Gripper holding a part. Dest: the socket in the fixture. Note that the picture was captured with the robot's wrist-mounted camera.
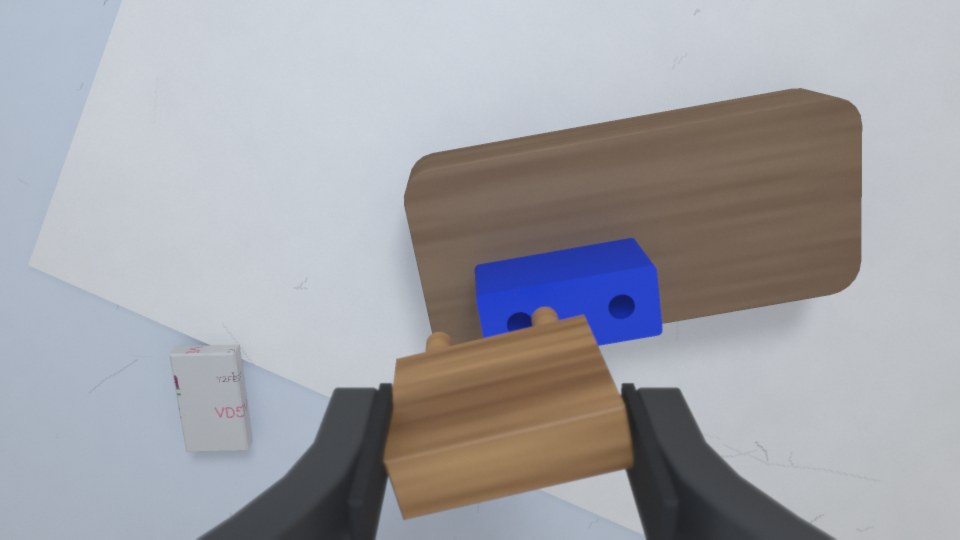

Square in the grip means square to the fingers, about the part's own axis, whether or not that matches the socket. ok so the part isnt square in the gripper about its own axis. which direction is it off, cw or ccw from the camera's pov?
ccw
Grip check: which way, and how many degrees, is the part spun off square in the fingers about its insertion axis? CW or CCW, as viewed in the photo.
CCW 13.2°
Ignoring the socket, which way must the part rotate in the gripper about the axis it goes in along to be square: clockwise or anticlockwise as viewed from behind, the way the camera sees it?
clockwise
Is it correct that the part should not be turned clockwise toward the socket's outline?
No
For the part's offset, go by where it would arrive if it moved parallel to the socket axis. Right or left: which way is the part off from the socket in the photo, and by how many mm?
Left, 18.4 mm
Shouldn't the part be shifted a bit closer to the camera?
No
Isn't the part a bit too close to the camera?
Yes
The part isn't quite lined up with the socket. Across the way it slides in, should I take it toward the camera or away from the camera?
away
